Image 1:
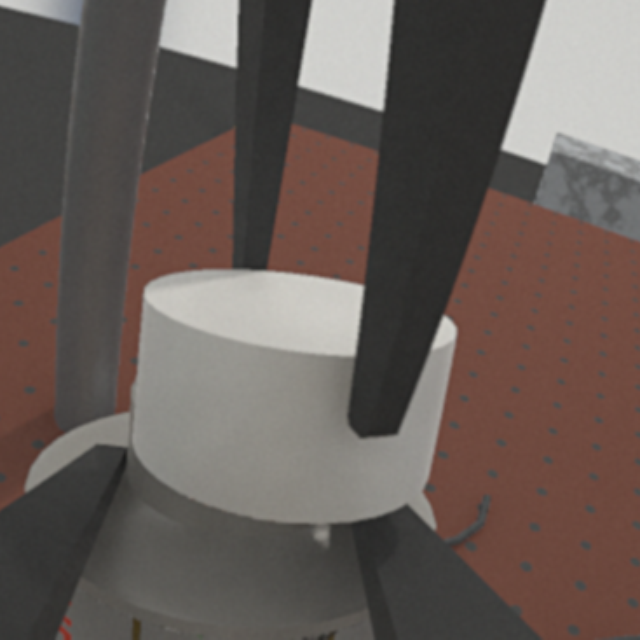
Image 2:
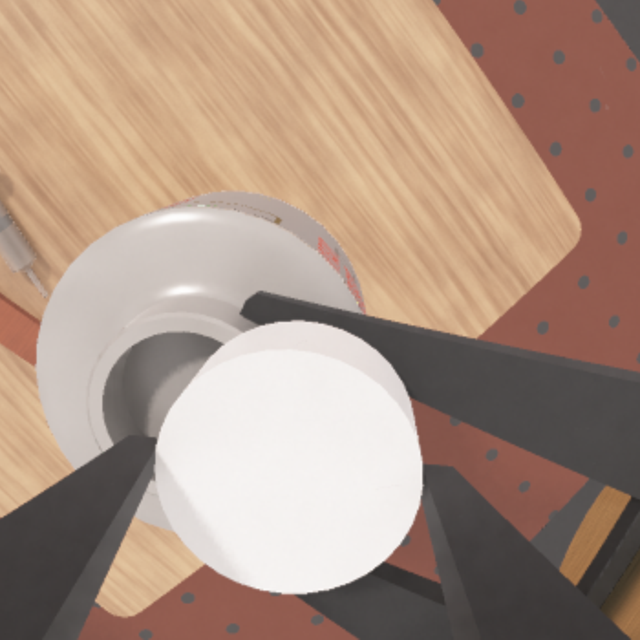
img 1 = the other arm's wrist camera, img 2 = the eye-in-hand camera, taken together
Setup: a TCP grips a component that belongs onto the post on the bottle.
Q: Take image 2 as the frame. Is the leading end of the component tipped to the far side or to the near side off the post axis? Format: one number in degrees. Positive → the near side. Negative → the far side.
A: 0
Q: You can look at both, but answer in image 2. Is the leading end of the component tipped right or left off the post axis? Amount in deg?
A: 3° right
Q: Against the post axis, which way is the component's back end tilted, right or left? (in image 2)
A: Left
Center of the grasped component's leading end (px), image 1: (281, 449)
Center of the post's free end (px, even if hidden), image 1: (244, 394)
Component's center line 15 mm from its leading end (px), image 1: (292, 370)
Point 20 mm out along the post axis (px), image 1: (256, 304)
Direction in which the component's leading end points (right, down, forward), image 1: [-0.12, 0.98, 0.13]
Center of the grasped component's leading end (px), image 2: (298, 433)
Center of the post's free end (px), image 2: (183, 413)
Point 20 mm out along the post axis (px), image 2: (166, 444)
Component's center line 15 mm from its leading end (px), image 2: (292, 457)
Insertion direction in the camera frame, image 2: [0.04, -0.07, 1.00]
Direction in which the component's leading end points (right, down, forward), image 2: [0.08, -0.05, 1.00]
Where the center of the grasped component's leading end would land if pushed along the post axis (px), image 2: (298, 431)
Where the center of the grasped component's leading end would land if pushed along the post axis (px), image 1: (280, 455)
